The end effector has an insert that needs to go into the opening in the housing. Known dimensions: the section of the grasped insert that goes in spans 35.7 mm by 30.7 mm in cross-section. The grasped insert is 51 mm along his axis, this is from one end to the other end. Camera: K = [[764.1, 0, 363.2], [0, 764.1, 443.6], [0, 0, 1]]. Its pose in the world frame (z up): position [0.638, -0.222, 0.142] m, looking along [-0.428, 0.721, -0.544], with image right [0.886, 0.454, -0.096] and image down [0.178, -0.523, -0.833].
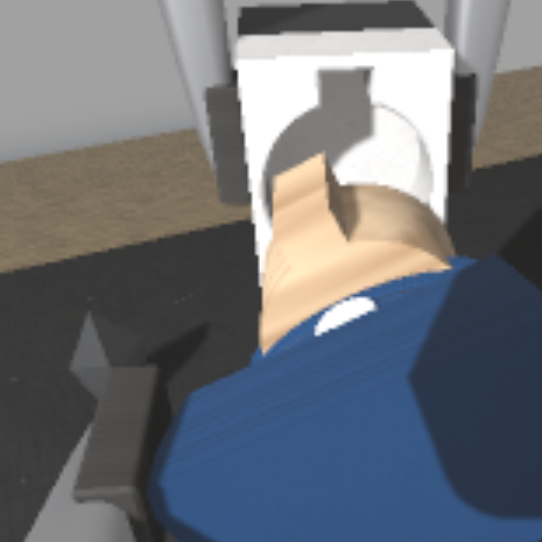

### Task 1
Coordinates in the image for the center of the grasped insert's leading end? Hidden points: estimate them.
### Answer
(359, 272)
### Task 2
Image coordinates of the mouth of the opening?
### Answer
(350, 192)
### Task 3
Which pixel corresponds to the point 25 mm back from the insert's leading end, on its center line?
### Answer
(372, 362)
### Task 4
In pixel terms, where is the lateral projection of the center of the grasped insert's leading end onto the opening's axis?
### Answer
(367, 258)
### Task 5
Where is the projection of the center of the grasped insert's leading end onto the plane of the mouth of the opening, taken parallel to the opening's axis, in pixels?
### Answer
(344, 205)
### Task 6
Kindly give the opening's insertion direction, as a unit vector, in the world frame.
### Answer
[-0.54, 0.83, 0.13]
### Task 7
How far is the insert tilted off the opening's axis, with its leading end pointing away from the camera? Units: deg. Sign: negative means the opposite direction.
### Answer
-1
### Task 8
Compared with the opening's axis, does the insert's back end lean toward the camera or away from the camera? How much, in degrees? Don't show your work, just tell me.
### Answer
Away, 1°
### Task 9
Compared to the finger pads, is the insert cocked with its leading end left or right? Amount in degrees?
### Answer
0°
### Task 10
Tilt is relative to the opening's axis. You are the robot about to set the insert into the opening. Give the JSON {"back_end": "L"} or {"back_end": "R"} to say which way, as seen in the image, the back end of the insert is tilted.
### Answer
{"back_end": "L"}
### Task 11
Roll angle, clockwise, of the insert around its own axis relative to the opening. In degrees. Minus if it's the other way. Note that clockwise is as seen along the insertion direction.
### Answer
-25
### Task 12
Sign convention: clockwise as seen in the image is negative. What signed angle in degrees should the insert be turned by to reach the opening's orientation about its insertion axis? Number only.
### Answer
-25
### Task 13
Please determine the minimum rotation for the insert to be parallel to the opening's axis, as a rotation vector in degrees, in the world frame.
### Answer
[-1, -1, 2]
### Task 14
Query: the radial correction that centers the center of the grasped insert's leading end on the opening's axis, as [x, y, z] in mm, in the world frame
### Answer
[1.3, 0.5, 2.2]
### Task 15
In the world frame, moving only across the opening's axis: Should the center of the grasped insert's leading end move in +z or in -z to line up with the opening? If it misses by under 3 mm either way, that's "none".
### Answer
none
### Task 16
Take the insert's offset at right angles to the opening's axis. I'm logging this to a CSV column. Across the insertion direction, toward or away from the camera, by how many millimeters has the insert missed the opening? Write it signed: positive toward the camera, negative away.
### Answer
-2
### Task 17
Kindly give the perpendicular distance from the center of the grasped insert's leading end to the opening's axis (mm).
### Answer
3 mm
